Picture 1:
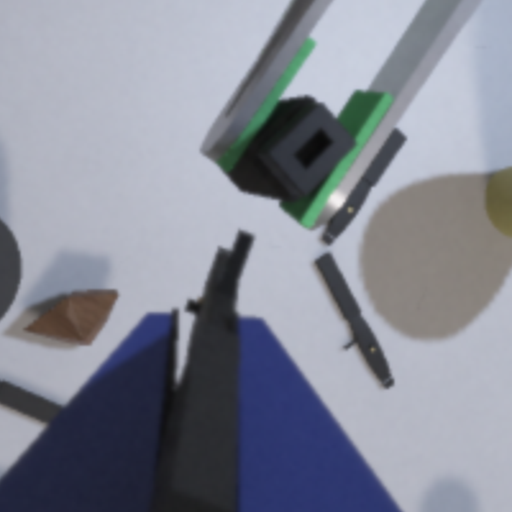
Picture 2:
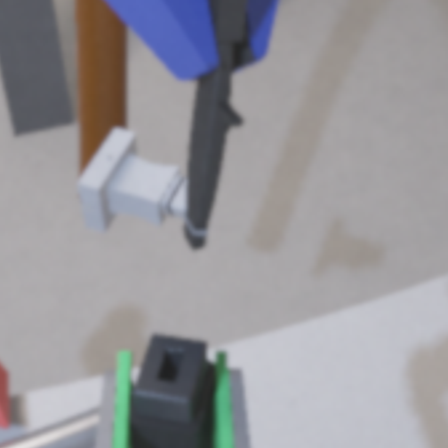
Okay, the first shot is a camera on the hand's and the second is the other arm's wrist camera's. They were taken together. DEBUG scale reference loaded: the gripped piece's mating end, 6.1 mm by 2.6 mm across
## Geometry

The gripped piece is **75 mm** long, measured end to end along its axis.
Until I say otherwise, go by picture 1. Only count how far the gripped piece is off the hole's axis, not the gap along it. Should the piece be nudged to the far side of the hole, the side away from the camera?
Yes
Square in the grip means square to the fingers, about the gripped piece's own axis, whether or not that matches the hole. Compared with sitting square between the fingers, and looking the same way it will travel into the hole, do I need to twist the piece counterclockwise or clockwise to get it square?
counterclockwise
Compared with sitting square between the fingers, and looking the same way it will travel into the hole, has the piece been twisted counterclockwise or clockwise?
clockwise
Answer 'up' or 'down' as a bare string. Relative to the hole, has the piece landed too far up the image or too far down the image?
down
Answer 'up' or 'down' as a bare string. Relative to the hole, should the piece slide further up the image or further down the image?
up
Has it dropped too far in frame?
Yes
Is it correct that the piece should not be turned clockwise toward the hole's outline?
No
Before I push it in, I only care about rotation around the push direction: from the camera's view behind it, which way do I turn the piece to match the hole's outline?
Clockwise
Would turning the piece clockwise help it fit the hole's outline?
Yes.
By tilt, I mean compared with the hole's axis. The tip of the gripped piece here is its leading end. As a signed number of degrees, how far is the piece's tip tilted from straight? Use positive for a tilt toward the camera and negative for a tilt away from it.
-13°
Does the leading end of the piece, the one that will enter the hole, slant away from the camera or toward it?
away
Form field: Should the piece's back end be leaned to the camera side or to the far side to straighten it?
The back end should be leaned 13° to the far side.
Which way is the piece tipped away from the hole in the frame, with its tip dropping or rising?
rising
